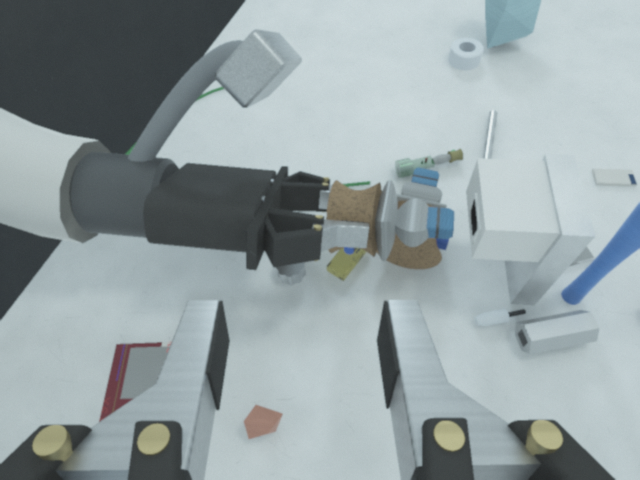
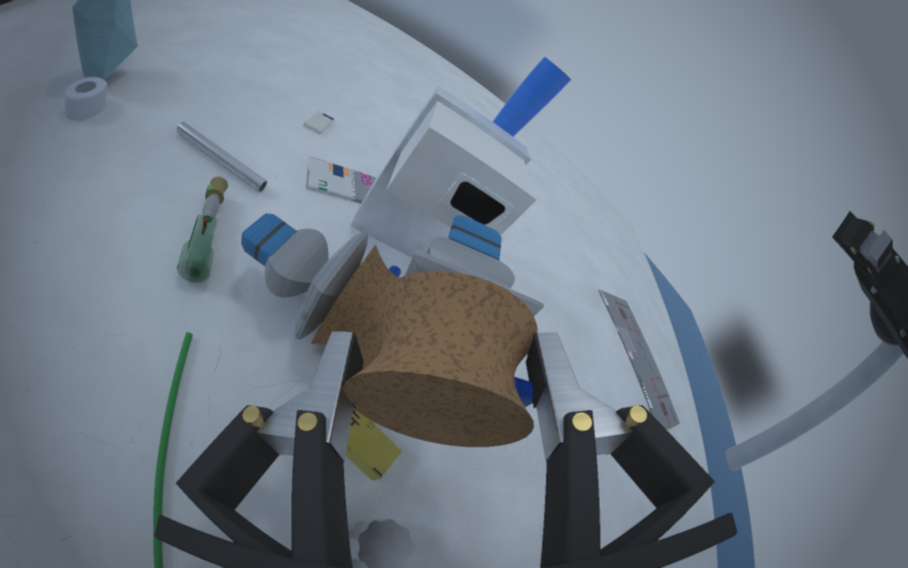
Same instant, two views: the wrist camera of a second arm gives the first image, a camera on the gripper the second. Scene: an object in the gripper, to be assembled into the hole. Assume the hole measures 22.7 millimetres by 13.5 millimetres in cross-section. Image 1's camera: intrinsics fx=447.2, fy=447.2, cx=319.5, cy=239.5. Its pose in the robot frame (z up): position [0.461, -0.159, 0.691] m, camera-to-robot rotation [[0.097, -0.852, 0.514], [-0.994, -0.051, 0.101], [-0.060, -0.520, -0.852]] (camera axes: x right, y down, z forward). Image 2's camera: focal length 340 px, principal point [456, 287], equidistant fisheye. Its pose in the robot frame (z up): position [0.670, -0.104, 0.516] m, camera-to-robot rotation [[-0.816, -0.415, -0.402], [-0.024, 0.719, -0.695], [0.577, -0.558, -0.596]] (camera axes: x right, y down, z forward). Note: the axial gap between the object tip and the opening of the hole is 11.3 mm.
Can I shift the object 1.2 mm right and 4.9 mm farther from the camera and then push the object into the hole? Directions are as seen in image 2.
Not yet. That move goes the wrong way. Swing the object's back end 8 degrees right, pivoting on its tip. Roll it 12 degrees clockwise, as seen from its back end. Shift the object 1.2 mm right and 4.9 mm closer to the camera. Then guide it straight in.
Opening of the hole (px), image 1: [473, 218]
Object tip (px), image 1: [453, 224]
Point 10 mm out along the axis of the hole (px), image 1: [457, 217]
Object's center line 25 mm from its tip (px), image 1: [412, 222]
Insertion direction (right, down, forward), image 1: [0.99, 0.05, -0.10]
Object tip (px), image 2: [474, 230]
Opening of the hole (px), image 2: [476, 204]
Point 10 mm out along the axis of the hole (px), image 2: [477, 218]
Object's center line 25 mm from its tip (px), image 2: [465, 275]
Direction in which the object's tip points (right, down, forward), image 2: [0.16, -0.73, 0.66]
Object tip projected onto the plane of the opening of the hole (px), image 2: [474, 214]
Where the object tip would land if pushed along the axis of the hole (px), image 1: [472, 225]
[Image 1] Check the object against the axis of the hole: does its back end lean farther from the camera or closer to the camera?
Farther
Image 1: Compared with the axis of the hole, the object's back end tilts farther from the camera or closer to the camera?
Farther
